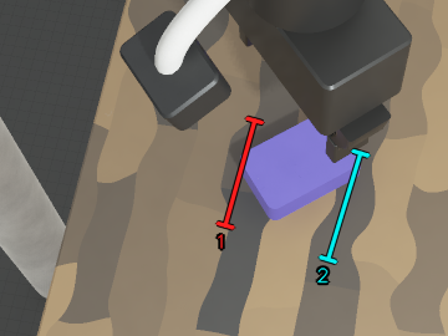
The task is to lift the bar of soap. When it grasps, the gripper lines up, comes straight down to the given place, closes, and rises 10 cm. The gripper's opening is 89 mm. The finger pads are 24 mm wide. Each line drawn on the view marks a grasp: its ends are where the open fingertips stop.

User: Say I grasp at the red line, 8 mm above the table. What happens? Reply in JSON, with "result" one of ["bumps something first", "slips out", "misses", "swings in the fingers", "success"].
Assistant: {"result": "slips out"}
